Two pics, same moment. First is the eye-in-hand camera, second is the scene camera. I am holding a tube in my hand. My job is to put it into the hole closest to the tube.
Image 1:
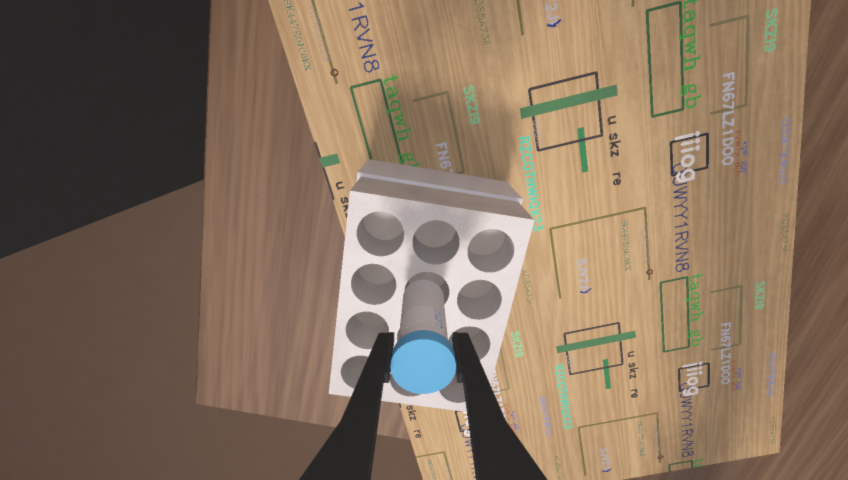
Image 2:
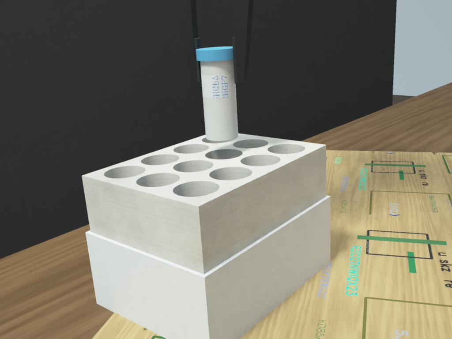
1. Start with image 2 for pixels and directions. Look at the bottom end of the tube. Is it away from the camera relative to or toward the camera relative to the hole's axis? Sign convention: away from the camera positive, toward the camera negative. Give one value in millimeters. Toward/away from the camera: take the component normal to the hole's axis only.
+3.1

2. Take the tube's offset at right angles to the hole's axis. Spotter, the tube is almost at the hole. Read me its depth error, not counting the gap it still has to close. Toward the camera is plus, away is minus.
-3.1 mm
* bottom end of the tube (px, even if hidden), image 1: (423, 297)
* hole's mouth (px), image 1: (426, 292)
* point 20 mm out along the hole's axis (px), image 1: (427, 310)
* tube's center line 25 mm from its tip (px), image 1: (423, 322)
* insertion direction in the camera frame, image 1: [0.00, -0.33, 0.94]
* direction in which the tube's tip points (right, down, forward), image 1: [0.00, -0.33, 0.94]
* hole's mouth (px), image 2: (223, 154)
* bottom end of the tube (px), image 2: (222, 138)
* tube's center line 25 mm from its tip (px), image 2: (219, 100)
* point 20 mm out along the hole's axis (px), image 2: (221, 124)
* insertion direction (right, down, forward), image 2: [0.06, 0.95, 0.30]
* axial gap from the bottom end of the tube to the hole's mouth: 10.1 mm
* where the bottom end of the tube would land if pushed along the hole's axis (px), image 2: (223, 152)
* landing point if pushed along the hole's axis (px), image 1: (423, 288)
